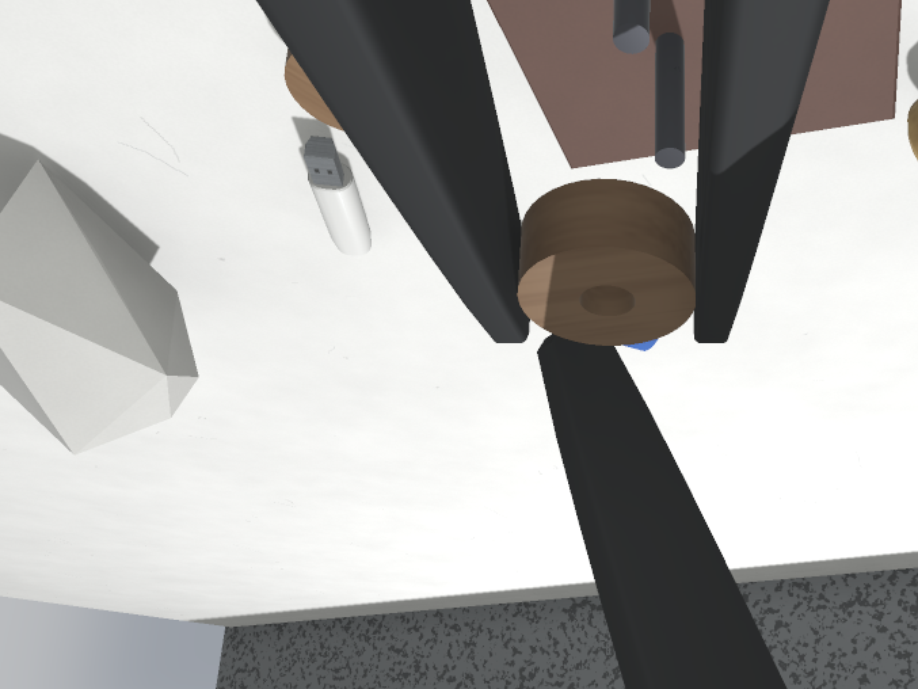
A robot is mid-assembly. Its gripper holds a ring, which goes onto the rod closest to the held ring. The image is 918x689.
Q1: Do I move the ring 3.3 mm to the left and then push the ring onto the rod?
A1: Not yet. That move goes the wrong way. Tilt the ring's rear end 2° away from the viewer, pivoting on its leading end. Shift the ring 3.3 mm to the right. Then slide it straight on.
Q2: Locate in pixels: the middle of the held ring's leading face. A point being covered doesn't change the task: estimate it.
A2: (608, 237)
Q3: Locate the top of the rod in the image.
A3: (631, 39)
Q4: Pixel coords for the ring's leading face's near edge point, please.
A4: (608, 177)
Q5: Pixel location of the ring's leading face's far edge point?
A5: (608, 286)
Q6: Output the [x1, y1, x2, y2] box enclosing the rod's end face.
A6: [612, 23, 649, 53]
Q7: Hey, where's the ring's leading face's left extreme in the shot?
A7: (521, 233)
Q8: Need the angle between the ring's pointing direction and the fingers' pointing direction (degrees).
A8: 88°
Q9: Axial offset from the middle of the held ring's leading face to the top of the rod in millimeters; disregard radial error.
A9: 42.3 mm
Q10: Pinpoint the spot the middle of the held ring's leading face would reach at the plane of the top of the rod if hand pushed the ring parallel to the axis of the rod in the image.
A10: (613, 38)
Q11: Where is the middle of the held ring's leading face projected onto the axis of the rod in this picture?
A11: (628, 237)
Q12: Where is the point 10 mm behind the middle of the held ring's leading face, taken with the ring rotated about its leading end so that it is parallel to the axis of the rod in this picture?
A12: (607, 289)
